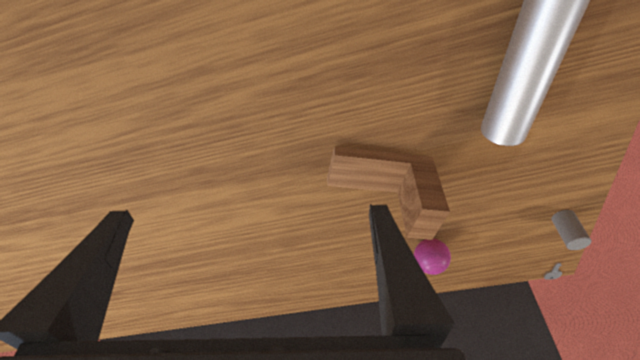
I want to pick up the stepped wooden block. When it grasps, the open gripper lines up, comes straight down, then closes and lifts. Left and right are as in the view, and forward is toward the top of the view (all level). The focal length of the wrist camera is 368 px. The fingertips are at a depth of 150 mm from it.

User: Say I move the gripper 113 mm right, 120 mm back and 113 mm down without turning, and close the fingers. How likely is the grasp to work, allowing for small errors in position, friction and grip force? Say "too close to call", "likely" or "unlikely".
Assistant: likely
